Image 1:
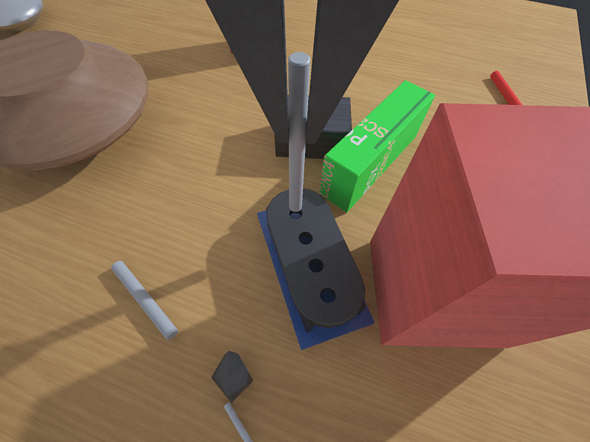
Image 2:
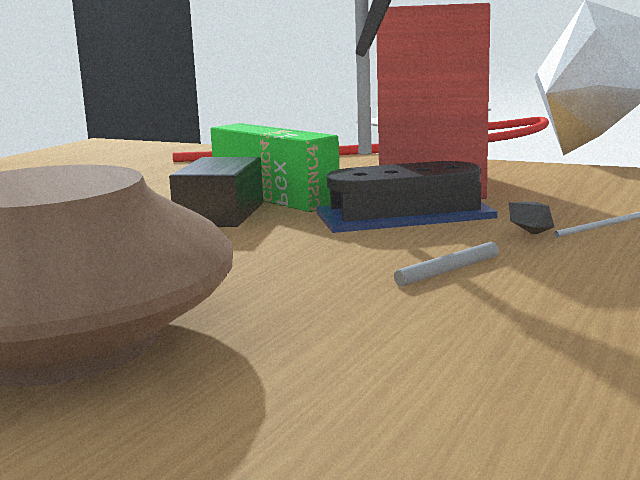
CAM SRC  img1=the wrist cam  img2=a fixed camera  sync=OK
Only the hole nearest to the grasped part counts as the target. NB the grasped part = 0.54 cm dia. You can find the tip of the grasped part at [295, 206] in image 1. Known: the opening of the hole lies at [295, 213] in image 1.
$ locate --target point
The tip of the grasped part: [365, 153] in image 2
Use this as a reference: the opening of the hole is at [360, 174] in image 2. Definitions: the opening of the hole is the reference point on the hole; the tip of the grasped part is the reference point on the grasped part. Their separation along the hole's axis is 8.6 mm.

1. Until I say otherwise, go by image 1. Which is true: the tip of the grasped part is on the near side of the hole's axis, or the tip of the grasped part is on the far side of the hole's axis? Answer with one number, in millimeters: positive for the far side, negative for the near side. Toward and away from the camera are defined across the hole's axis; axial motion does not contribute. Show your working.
Image 1: lower end at [295, 206], hole at [295, 213]
Image 2: lower end at [365, 153], hole at [360, 174]
Let g be the gap along the axis, d the offset away from image 1's camera, and s the offset to the right in image 1
s ≈ -0.1 mm
In image 1 it looks 2.6 mm out along the axis: 0.52 g + 0.86 d = 2.6
In image 2 it looks 8.3 mm out along the axis: 0.98 g + 0.02 d + 0.2 s = 8.3
Solving: g = 8.5 mm, d = -2.1 mm
So: -2.1
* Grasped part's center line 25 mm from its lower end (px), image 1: [296, 169]
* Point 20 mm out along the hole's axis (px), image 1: [296, 187]
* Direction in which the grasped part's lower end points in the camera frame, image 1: [-0.01, 0.50, 0.87]
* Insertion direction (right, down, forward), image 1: [-0.01, 0.50, 0.87]
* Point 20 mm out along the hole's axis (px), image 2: [359, 125]
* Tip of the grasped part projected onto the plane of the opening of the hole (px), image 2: [365, 174]
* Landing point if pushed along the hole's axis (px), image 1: [295, 217]
